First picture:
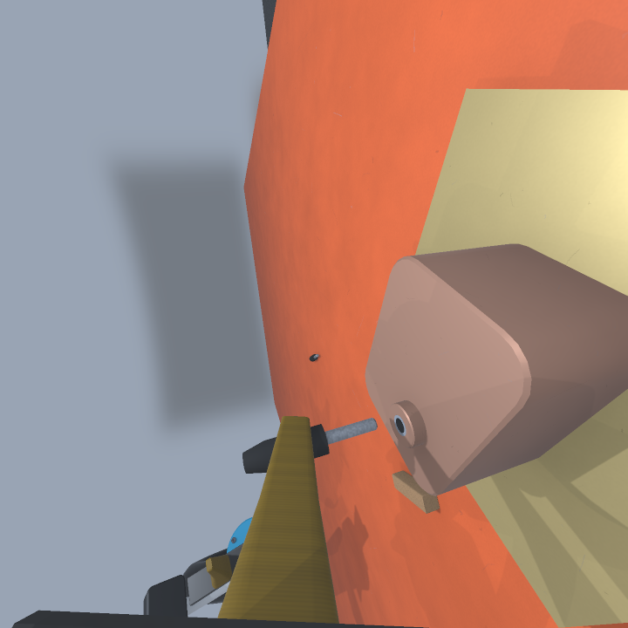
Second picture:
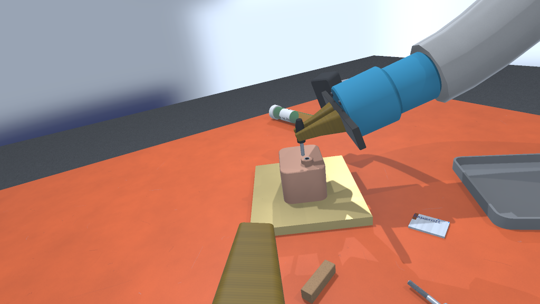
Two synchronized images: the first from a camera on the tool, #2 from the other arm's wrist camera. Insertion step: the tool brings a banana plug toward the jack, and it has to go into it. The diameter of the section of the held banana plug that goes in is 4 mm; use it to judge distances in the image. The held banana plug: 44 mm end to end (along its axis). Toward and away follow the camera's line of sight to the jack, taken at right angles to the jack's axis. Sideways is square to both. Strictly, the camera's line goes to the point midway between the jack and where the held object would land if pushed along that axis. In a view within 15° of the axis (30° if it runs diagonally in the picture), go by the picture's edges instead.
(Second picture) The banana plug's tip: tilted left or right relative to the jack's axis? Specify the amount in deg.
right, 1°
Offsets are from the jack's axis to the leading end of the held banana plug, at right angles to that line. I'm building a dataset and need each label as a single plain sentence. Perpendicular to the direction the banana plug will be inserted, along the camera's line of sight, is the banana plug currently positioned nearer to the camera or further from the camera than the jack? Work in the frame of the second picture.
It is positioned nearer to the camera.
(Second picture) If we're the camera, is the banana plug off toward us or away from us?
toward us
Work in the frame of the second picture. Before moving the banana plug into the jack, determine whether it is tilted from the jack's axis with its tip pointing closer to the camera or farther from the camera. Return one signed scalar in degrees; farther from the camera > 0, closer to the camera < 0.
5
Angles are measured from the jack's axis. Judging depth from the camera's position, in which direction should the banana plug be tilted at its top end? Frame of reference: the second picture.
Away from the camera's position
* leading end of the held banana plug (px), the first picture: (375, 423)
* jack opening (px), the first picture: (400, 425)
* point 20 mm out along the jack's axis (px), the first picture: (342, 441)
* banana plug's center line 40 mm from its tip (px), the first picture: (258, 458)
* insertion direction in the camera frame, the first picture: [0.96, -0.15, 0.24]
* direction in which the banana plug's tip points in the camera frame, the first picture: [0.96, -0.21, 0.17]
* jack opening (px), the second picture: (307, 158)
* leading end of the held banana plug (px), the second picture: (303, 155)
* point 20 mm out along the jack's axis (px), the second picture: (305, 142)
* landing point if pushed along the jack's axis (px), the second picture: (303, 160)
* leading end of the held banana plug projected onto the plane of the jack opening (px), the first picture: (391, 418)
